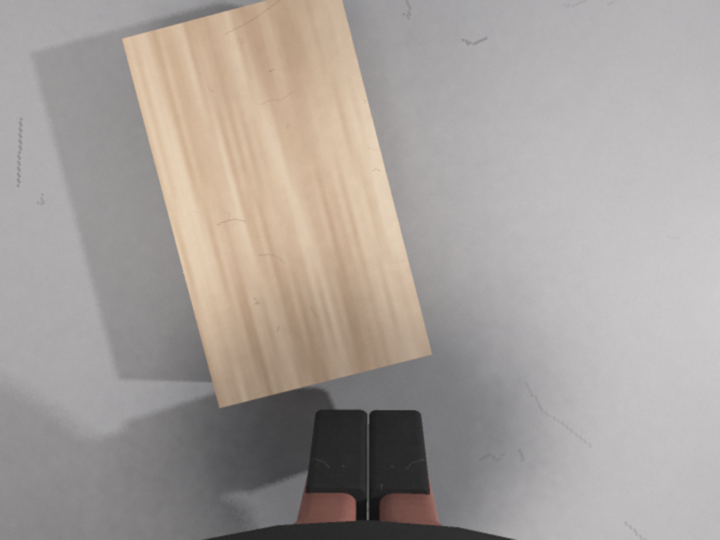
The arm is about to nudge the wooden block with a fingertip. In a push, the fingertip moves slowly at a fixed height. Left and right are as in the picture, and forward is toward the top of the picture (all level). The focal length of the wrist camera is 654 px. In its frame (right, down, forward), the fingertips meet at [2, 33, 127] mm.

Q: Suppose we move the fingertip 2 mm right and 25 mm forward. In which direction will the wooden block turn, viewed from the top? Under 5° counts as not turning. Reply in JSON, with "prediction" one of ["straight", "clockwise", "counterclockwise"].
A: {"prediction": "counterclockwise"}

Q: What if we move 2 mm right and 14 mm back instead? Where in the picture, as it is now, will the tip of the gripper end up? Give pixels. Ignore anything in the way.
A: [378, 510]

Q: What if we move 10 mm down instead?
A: [368, 427]
